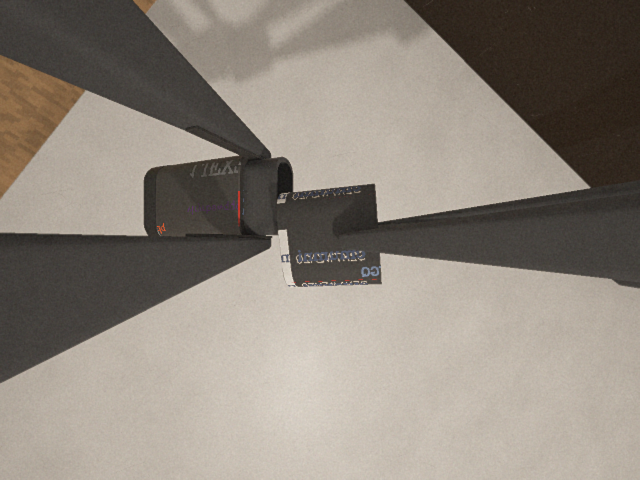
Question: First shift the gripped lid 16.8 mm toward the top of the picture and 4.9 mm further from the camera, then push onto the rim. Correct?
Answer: No. Tilt the gripped lid's rear end 3 degrees toward the bottom of the picture and 10 degrees nearer to the camera, pivoting on its leading end. Roll it 9 degrees clockwise, as seen from its rear end. Then make that move, and slide it straight on.
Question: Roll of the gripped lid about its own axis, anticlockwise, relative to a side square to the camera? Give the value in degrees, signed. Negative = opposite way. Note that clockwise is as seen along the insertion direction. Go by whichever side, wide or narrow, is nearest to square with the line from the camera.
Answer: 7
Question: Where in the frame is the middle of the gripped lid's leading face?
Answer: (287, 240)
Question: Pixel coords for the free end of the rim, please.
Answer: (285, 196)
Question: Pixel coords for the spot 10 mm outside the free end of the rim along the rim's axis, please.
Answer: (308, 195)
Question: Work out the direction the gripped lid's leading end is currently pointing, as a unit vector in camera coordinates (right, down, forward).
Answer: [-0.98, 0.07, 0.21]
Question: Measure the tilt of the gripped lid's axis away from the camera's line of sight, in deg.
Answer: 72
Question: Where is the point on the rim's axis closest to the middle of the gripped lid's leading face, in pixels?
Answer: (291, 196)
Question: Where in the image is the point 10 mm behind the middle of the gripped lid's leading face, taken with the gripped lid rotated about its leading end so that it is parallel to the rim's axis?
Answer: (311, 240)
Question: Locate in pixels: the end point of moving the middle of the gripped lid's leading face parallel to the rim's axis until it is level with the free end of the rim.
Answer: (281, 240)
